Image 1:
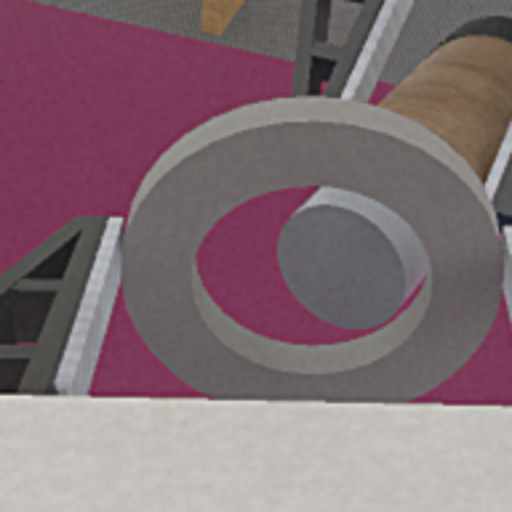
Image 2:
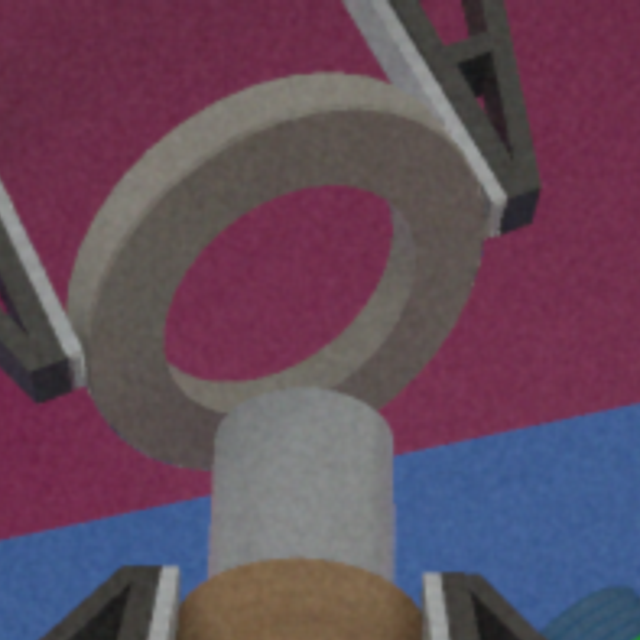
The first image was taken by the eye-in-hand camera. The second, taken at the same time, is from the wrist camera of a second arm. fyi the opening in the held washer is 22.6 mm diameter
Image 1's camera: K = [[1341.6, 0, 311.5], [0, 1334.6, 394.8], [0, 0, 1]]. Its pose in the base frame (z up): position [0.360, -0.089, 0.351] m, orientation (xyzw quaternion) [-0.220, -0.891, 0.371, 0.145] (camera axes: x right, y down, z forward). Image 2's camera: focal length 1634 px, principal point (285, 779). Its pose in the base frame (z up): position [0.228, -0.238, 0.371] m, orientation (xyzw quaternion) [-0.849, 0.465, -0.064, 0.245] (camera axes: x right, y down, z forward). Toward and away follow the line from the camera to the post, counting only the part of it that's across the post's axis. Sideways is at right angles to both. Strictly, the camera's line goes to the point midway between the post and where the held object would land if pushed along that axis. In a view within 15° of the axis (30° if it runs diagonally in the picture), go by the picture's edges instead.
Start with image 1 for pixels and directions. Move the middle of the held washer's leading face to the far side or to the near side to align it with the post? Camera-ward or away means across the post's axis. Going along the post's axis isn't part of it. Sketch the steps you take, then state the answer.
Image 1: leading end at (312, 258), post at (340, 268)
Image 2: leading end at (292, 306), post at (304, 446)
Let g be the gap along the axis, d the offset away from image 1's camera, and s the offset to the right in image 1
s ≈ -2.7 mm
In image 1 it looks 1.0 mm out along the axis: 0.65 g + 0.76 d + 0.01 s = 1.0
In image 2 it looks 11.1 mm out along the axis: 0.79 g - 0.5 d - 0.35 s = 11.1
Solving: g = 8.9 mm, d = -6.3 mm
Answer: far side
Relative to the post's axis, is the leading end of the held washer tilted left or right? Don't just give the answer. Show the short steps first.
Leading end at (312, 258)
10 mm back along its center line: (310, 325)
If it were straight, that would be at (262, 310)
The difference has a component of 45.7 px right
At about 11.02 px/mm, that's 45.7 / 11.02 = 4.1 mm
Its rear end leans asin(4.1 / 10) = 24° that way, so its leading end points left
Answer: left
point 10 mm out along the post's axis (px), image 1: (296, 317)
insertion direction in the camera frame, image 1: [0.45, -0.55, 0.70]
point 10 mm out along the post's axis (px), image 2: (306, 351)
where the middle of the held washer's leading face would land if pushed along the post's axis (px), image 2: (289, 393)
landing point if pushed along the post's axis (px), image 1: (352, 216)
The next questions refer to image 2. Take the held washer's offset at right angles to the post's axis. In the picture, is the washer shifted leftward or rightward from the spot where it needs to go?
It's shifted leftward.
